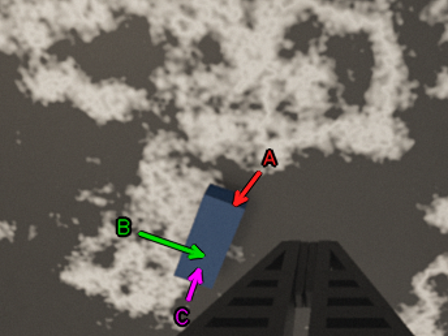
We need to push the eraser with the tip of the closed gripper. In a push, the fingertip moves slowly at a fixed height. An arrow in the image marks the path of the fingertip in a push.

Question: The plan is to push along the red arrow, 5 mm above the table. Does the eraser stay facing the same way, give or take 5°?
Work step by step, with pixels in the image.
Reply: The push goes from (259, 173) to (235, 203).
In the image, it goes mostly down.
The center of mass is at (210, 236).
The push's line passes through the center of mass.
Pushing down, through the center of mass, slides it with almost no turn.
Answer: Yes
